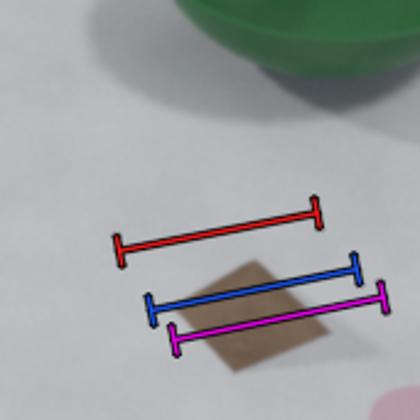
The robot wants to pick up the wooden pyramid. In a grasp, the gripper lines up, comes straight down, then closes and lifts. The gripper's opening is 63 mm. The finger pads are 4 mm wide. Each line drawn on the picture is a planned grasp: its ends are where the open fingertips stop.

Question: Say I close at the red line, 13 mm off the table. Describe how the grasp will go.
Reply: The fingers miss it, and close on air.
